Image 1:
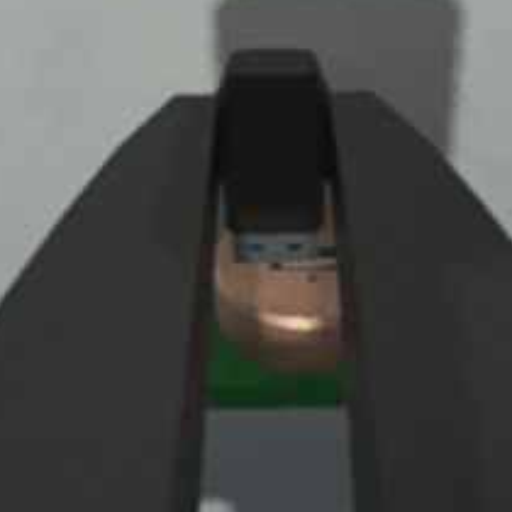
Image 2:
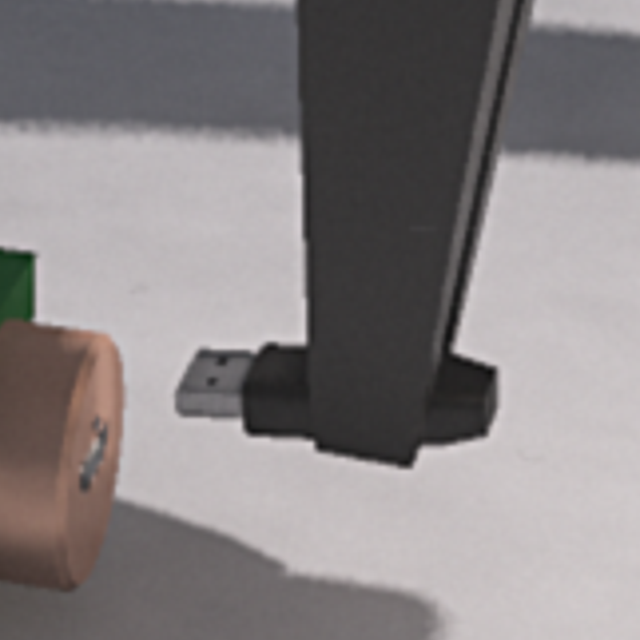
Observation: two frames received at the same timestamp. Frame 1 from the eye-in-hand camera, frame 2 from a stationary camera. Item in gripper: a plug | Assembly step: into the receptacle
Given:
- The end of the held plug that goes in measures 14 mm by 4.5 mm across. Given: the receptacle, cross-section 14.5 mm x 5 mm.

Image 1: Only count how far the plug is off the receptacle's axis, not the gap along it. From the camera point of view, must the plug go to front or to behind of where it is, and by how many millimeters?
To behind, 9.6 mm
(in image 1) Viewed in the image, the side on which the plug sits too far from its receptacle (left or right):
Left
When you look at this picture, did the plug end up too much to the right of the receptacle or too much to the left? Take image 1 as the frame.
left
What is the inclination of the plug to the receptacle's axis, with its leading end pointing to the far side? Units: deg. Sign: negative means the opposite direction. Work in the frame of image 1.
5.7
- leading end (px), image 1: (275, 253)
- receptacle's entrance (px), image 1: (311, 258)
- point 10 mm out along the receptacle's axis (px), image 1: (312, 218)
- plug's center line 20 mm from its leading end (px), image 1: (274, 167)
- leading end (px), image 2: (186, 385)
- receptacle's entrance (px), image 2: (94, 459)
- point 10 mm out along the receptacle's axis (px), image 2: (168, 470)
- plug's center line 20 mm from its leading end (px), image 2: (337, 393)
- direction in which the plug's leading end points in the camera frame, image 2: [-0.93, -0.02, 0.35]
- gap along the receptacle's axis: 10.4 mm
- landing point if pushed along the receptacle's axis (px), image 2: (108, 374)
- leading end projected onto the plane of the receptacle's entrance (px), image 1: (275, 296)
